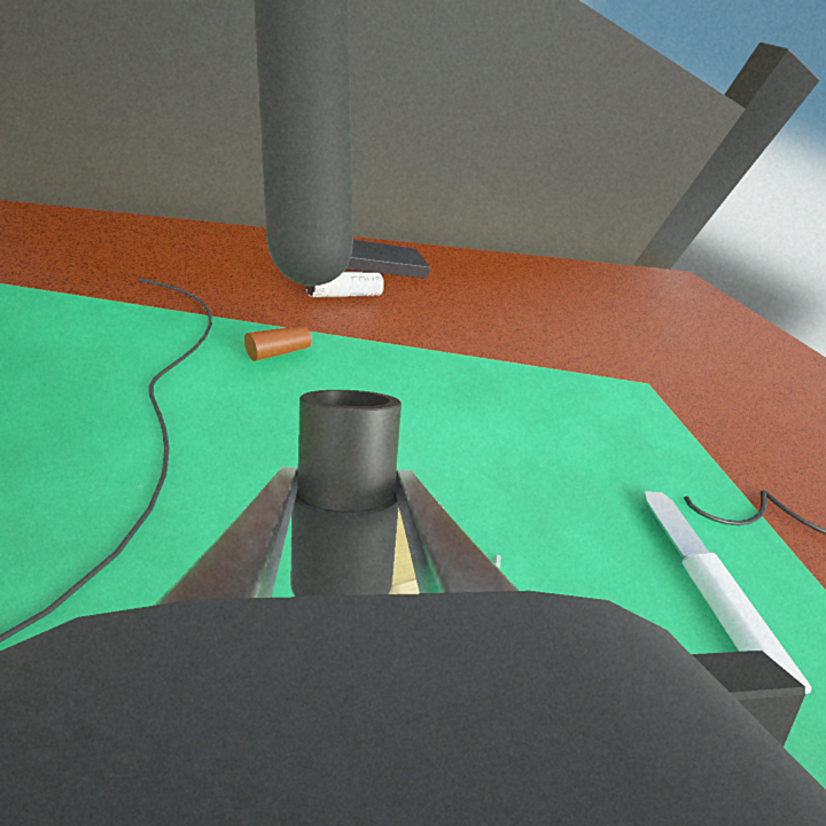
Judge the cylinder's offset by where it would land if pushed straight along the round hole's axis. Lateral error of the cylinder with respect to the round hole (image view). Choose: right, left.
Left

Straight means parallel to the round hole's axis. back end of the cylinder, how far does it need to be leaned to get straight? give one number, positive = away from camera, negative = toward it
-4°

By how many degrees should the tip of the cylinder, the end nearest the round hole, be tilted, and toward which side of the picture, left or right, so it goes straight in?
4° to the left

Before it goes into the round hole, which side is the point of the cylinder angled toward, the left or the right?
It's angled toward the right.

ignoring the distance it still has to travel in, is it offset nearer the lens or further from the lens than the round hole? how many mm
nearer the lens, 3 mm

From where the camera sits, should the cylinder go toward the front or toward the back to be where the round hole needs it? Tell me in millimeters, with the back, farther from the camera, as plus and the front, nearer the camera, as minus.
+3 mm
